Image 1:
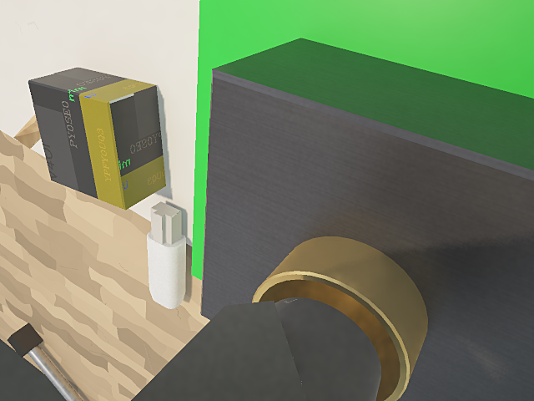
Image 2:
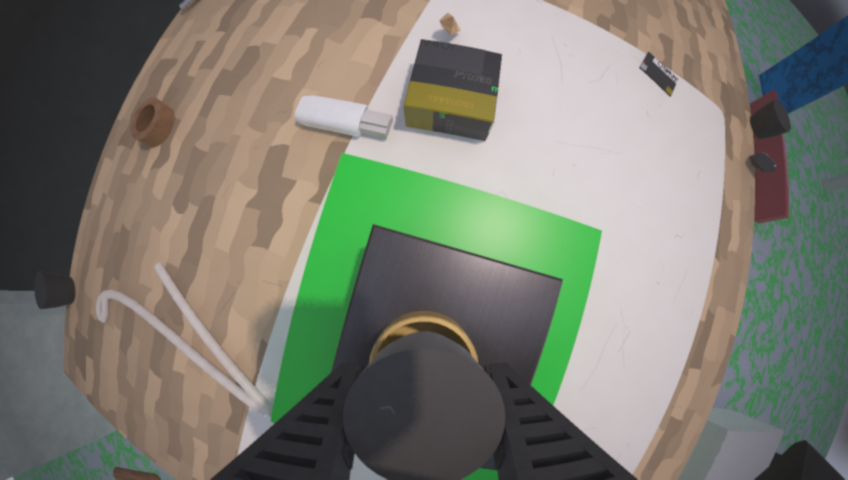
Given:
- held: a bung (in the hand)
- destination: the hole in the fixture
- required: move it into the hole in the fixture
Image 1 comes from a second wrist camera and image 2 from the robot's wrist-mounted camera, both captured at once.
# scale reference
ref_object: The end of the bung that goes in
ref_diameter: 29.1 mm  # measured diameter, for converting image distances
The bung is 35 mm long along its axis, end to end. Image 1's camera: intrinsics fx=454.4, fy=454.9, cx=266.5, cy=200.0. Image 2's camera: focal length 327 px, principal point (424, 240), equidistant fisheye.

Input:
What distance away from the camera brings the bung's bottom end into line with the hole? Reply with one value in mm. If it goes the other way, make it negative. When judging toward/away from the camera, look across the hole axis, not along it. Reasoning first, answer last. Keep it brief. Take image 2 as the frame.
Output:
Image 2: leading end at (423, 371), hole at (423, 369)
Image 1: leading end at (318, 351), hole at (322, 345)
Let g be the gap along the axis, d the offset away from image 2's camera, and s the offset to the right in image 2
s ≈ 0.0 mm
In image 2 it looks 0.4 mm out along the axis: 0.3 g + 0.96 d = 0.4
In image 1 it looks 1.2 mm out along the axis: 0.77 g - 0.29 d - 0.57 s = 1.2
Solving: g = 1.5 mm, d = -0.1 mm
Answer: +0.1
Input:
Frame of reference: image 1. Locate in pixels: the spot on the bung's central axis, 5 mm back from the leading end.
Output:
(306, 370)
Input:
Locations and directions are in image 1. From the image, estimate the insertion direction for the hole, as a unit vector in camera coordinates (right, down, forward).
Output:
[0.51, -0.43, 0.75]
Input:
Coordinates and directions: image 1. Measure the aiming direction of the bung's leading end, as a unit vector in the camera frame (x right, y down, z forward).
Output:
[0.51, -0.42, 0.75]
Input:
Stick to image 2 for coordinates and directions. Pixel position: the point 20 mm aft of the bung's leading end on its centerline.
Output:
(423, 396)
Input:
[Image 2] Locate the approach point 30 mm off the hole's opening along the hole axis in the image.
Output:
(423, 411)
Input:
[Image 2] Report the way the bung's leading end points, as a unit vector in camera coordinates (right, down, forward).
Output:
[0.00, 0.10, 1.00]
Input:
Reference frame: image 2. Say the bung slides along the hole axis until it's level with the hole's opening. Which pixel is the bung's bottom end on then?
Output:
(423, 369)
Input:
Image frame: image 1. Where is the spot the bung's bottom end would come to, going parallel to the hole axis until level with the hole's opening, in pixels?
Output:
(321, 345)
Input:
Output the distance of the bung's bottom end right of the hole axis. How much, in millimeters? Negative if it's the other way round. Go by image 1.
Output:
-0.1
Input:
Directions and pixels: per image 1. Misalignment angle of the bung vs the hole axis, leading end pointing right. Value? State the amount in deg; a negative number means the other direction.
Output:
0
